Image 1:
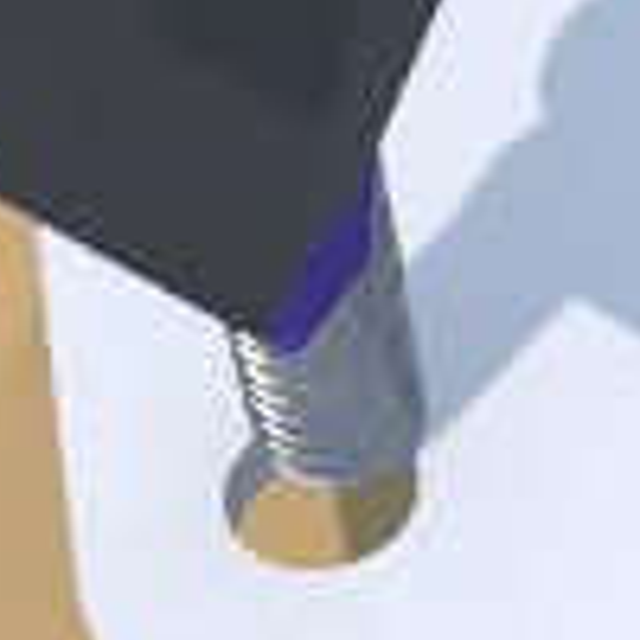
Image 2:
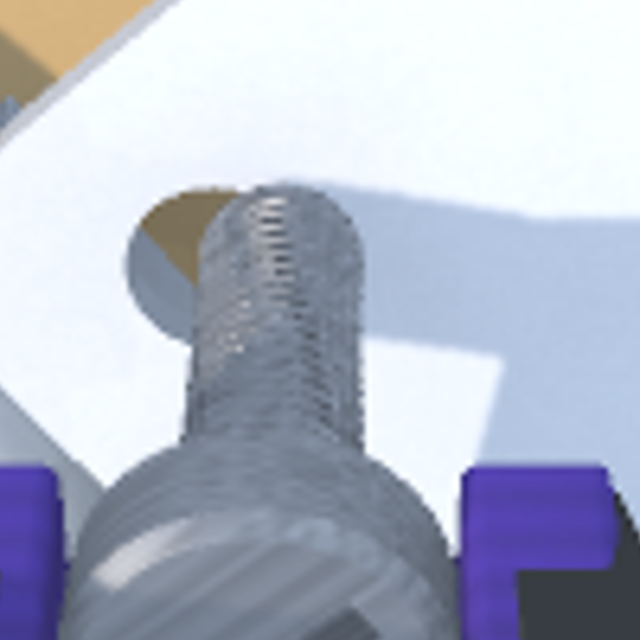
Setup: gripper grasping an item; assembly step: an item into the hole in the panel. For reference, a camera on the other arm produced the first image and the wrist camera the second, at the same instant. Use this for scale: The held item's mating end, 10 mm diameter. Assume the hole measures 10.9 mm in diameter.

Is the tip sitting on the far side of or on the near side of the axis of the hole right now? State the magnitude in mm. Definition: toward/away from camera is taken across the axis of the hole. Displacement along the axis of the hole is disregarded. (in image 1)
3.9 mm to the far side
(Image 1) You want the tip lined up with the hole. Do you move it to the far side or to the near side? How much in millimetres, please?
3.9 mm to the near side
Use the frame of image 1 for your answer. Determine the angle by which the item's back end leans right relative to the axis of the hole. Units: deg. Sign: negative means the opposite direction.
1
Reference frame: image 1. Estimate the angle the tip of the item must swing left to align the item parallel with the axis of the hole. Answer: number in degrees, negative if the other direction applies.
-1
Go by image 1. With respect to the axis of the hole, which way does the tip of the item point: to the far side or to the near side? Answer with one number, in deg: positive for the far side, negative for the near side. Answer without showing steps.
2
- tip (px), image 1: (341, 424)
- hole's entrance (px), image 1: (321, 489)
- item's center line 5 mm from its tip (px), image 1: (328, 369)
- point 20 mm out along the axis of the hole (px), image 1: (258, 247)
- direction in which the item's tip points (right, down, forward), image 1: [-0.02, 0.71, 0.71]
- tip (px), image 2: (282, 253)
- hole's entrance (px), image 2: (214, 269)
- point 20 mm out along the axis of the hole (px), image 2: (201, 434)
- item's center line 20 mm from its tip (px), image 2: (272, 426)
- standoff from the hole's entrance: 0.3 mm
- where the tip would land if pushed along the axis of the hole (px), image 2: (282, 251)
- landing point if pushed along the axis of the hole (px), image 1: (341, 427)
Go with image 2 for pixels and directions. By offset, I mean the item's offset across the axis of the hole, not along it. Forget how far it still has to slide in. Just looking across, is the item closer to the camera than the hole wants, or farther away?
closer
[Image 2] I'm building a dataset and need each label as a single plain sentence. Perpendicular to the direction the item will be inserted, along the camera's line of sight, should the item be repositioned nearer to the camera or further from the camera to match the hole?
It should be repositioned further from the camera.
